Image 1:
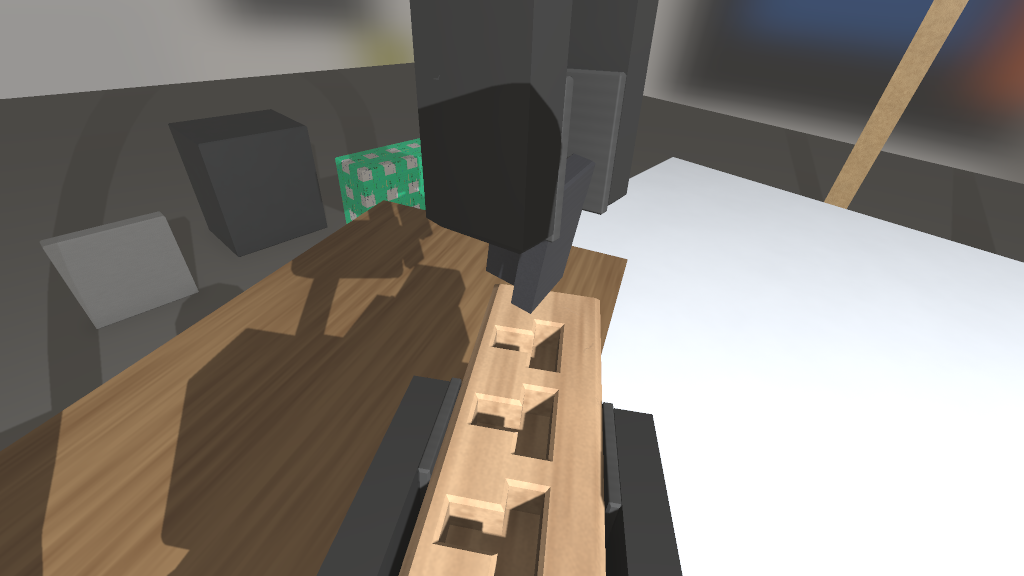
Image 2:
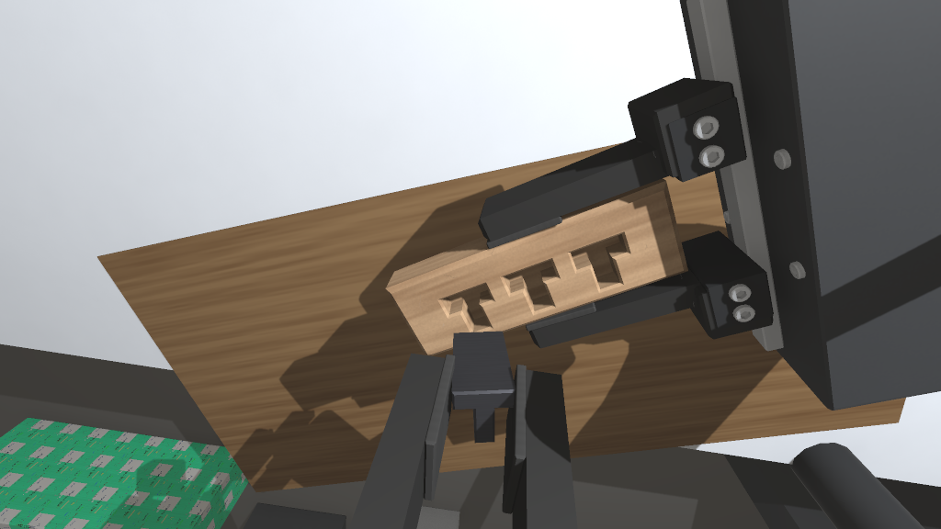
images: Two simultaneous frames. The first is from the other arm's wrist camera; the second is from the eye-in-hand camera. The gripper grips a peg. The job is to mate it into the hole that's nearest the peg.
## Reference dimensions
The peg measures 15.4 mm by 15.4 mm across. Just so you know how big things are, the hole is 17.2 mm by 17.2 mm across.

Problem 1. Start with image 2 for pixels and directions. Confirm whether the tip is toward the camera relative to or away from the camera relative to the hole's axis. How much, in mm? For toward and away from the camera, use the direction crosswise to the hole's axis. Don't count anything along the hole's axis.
2 mm away
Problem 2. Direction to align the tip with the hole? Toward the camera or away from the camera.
Toward
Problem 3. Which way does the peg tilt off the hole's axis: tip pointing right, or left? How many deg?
4° left
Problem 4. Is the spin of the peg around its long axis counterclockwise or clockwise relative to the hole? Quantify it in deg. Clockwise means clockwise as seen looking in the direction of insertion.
22° clockwise
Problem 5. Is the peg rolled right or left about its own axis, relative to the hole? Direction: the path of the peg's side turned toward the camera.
Right
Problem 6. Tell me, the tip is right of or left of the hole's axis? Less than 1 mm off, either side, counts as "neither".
Right
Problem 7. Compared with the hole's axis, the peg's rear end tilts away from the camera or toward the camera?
Toward
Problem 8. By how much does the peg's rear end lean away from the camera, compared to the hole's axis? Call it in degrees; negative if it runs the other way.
-8
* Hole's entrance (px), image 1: (526, 340)
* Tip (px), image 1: (518, 281)
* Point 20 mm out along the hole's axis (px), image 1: (534, 279)
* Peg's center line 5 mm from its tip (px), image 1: (521, 265)
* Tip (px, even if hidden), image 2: (478, 352)
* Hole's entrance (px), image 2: (472, 312)
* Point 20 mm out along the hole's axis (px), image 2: (468, 346)
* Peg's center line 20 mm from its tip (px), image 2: (481, 391)
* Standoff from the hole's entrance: 20 mm
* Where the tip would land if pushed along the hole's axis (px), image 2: (480, 318)
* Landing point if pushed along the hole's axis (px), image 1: (512, 343)
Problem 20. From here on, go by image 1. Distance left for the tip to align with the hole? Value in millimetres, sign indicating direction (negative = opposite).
-4
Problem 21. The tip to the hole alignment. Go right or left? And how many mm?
4 mm right
